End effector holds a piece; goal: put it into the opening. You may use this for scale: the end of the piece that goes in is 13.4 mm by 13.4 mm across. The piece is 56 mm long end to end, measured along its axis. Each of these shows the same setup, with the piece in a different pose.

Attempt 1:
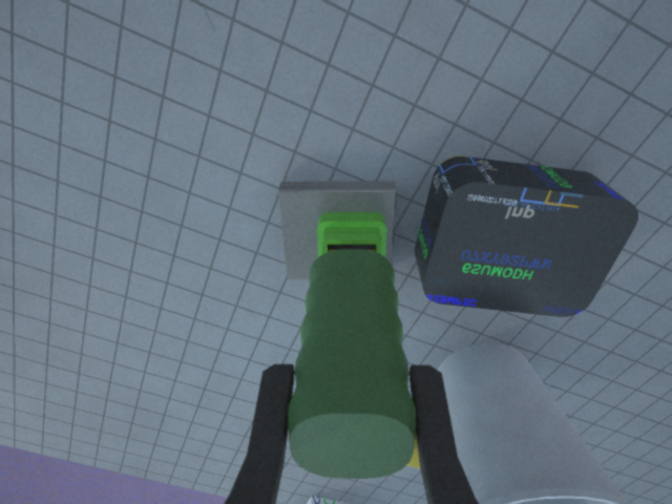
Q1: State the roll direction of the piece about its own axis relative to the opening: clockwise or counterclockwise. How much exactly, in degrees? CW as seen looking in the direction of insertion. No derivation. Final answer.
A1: 0 degrees
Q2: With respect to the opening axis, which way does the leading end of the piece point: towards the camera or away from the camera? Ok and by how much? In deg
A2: 0 degrees
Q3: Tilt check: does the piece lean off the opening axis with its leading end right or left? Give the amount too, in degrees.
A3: 0 degrees
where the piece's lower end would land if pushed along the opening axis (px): (351, 264)

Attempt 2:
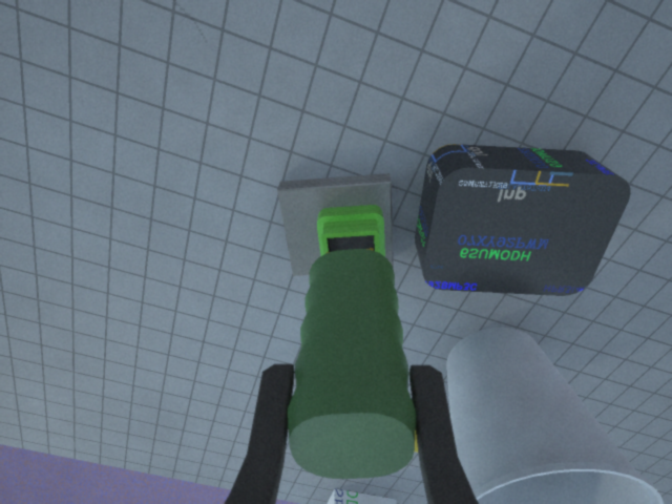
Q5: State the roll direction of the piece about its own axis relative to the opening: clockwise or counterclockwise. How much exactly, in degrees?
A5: counterclockwise, 2 degrees
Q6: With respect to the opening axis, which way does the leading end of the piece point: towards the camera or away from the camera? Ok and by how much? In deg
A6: 0 degrees
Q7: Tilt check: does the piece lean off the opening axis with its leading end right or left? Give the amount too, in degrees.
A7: 0 degrees
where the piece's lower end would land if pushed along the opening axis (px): (351, 255)

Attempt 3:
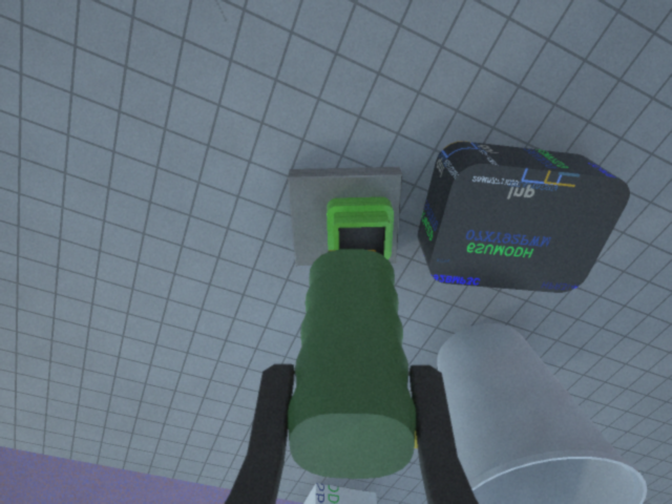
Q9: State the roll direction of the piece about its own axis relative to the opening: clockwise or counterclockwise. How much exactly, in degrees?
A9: 0 degrees
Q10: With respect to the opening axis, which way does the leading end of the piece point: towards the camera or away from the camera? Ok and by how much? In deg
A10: 0 degrees
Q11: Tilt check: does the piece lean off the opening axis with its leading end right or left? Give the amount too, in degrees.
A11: right, 3 degrees
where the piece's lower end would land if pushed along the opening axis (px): (350, 252)

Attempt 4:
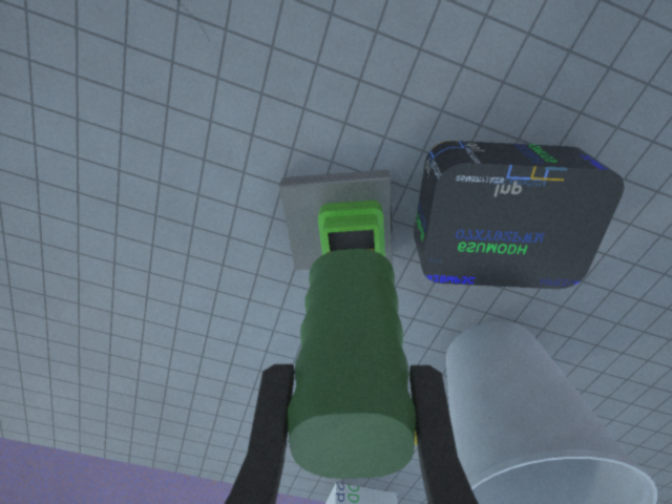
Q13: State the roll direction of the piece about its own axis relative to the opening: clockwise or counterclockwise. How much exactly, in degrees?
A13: 0 degrees
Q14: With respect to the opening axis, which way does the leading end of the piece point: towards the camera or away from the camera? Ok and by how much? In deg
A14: 0 degrees
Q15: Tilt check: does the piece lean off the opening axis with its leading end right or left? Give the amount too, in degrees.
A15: 0 degrees
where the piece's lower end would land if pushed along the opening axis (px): (351, 249)
